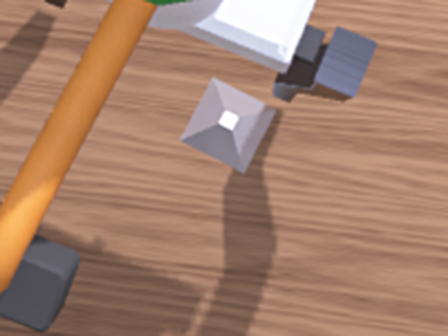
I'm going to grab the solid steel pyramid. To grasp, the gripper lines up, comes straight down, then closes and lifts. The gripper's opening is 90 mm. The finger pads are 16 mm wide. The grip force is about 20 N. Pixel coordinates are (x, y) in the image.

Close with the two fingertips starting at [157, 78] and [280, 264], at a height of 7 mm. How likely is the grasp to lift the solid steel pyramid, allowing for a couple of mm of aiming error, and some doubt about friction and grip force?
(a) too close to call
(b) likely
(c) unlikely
c
